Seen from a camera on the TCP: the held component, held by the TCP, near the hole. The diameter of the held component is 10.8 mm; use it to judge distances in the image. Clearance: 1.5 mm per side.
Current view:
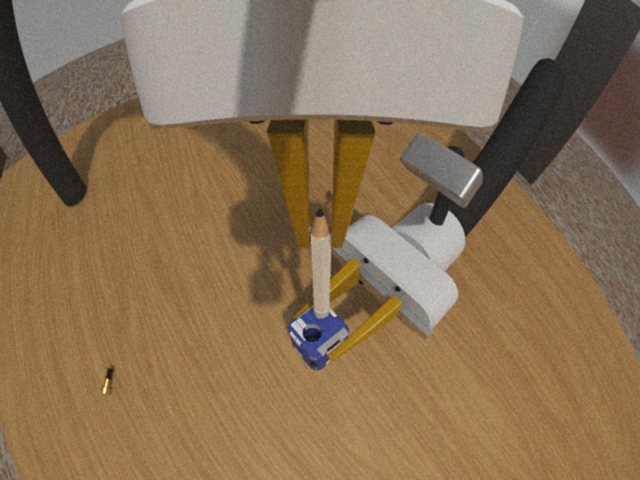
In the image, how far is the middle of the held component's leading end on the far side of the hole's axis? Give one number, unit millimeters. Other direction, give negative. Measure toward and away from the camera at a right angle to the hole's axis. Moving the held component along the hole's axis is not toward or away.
11.1

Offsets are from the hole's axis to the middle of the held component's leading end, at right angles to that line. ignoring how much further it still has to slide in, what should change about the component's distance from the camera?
make it closer

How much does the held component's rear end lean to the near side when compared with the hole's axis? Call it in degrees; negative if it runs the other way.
-1
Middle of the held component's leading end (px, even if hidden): (321, 311)
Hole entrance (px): (311, 332)
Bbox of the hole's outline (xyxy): [302, 323, 321, 342]
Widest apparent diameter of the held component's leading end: 13 px
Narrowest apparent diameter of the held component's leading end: 11 px
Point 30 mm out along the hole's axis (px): (310, 316)
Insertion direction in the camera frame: [0.00, 0.62, 0.78]
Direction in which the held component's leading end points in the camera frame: [0.01, 0.64, 0.77]
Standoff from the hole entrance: 11.7 mm
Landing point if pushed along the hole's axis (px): (321, 318)
